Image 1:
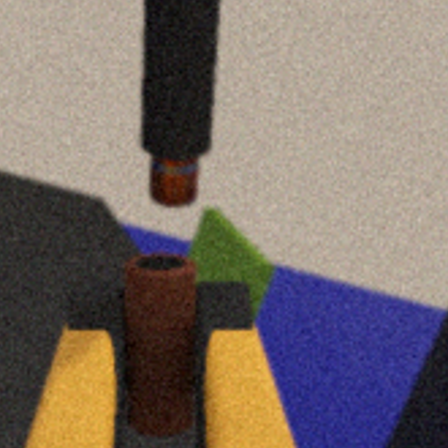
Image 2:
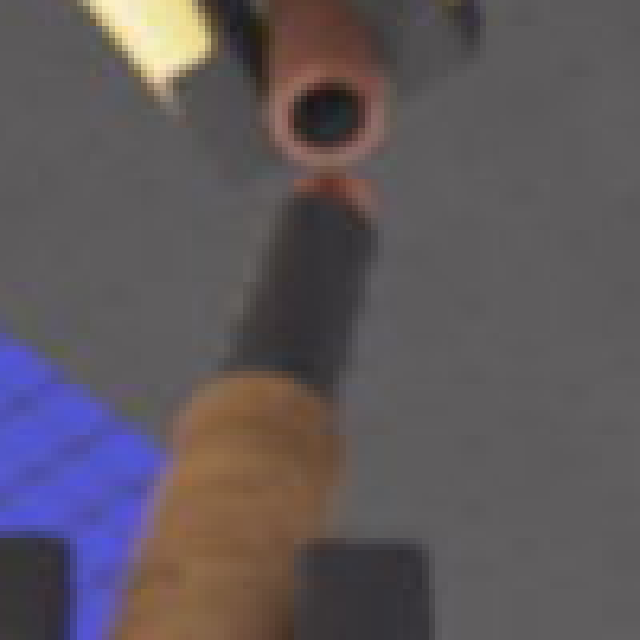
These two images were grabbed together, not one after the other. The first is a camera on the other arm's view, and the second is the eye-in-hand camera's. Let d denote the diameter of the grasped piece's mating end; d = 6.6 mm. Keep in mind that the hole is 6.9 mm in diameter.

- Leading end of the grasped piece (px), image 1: (173, 196)
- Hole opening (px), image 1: (160, 262)
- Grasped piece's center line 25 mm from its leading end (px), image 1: (181, 13)
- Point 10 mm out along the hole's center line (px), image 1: (160, 189)
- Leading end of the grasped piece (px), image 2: (331, 206)
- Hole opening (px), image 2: (327, 117)
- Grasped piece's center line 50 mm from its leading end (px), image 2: (246, 497)
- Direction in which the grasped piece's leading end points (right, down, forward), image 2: [0.16, -0.52, 0.84]
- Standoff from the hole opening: 8.4 mm
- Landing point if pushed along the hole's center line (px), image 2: (327, 151)
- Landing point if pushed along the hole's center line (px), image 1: (173, 256)

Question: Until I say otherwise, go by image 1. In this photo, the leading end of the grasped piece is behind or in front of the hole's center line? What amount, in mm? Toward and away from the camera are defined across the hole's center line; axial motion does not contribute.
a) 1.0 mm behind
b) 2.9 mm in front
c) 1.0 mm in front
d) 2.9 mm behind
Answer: d

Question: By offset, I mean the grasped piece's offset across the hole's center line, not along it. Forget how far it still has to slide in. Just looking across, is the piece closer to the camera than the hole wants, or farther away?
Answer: farther away

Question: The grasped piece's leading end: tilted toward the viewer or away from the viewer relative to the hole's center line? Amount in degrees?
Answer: Away, 14°

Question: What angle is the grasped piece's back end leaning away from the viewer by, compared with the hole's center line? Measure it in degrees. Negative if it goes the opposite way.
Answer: -14

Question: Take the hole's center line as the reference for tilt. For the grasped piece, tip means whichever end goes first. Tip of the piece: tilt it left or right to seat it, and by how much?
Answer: Right by 2°

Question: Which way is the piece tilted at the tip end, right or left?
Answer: Left
